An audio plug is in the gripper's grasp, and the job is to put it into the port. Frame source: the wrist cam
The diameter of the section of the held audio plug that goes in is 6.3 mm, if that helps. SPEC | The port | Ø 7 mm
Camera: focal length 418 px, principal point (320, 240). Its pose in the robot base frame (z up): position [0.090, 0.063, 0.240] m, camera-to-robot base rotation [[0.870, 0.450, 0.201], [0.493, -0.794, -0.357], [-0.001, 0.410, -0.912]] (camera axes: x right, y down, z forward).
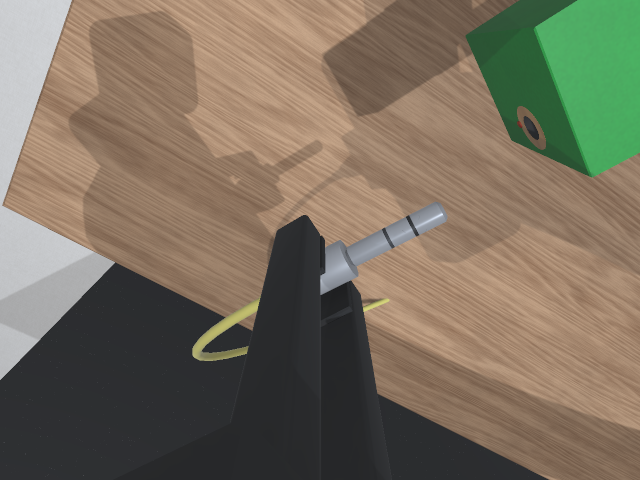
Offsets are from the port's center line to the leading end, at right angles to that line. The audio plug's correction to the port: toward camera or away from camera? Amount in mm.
Toward camera, 3.0 mm.
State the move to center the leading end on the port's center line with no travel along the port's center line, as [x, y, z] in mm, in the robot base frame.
[-7.2, 3.8, -0.3]
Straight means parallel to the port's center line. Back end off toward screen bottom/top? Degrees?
Toward screen top, 2.2°
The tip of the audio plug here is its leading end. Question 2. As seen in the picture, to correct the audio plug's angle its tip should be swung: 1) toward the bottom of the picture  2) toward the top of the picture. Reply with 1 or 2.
2
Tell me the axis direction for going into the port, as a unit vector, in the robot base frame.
[0.47, 0.88, 0.00]
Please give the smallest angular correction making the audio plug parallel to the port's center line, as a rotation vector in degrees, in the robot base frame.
[-1, 0, 2]
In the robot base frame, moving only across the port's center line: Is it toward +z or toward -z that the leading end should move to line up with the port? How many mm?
0.3 mm -z
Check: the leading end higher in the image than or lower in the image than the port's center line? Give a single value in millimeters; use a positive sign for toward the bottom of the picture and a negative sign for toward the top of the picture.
7.6
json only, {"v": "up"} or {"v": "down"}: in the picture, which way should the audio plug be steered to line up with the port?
{"v": "up"}
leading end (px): (443, 210)
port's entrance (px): (531, 128)
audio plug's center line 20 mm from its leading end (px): (379, 242)
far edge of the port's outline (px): (527, 130)
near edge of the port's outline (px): (535, 125)
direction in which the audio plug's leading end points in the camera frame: [0.86, -0.45, -0.22]
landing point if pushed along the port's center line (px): (543, 155)
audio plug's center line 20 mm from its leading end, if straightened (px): (380, 245)
